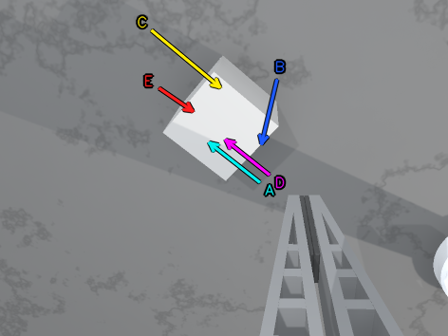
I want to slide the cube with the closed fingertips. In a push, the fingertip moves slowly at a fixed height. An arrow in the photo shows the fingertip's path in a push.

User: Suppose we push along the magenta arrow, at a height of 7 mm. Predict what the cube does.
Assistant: It slides, and turns clockwise by about 25° (seen from above).
